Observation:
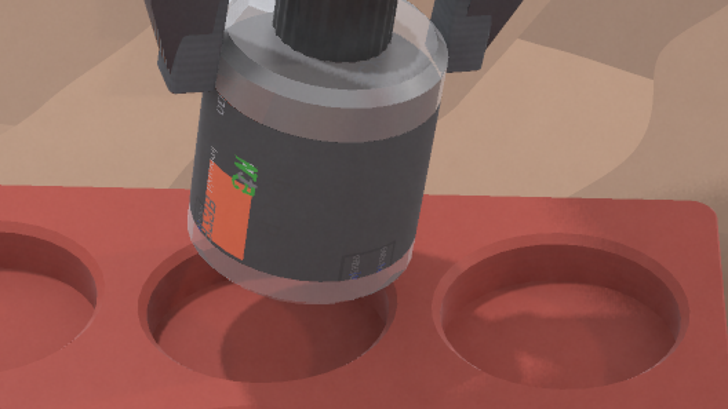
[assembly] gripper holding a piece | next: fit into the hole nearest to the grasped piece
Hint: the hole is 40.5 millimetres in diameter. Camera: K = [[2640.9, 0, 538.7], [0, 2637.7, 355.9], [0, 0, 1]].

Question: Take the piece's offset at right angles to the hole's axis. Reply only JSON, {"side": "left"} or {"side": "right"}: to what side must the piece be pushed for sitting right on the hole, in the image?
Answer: {"side": "left"}
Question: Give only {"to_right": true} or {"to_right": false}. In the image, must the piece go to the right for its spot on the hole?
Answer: {"to_right": false}
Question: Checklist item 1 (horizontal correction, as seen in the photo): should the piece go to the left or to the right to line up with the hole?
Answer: Left
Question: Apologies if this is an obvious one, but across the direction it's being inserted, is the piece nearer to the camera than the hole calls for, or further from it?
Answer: further
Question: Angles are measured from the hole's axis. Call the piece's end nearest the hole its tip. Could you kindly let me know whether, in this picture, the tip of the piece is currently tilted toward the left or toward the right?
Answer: The tip is tilted toward the left.
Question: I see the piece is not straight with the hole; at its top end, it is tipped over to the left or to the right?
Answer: It is tipped to the right.
